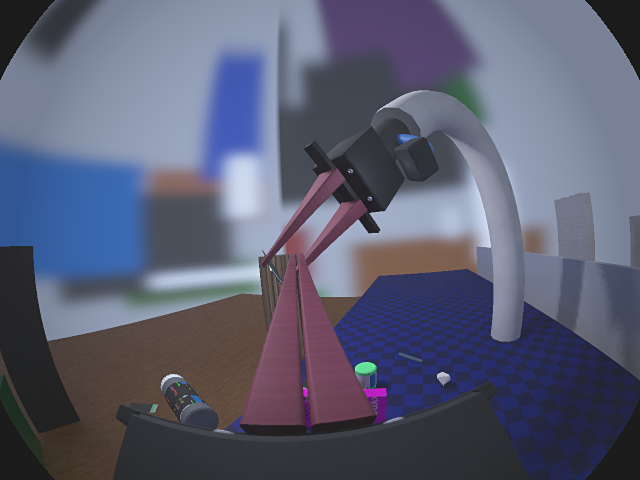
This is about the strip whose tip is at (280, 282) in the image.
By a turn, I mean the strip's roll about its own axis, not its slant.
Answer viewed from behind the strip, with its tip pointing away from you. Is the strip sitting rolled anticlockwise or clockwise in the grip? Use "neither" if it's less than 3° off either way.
Anticlockwise

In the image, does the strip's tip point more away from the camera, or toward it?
Toward
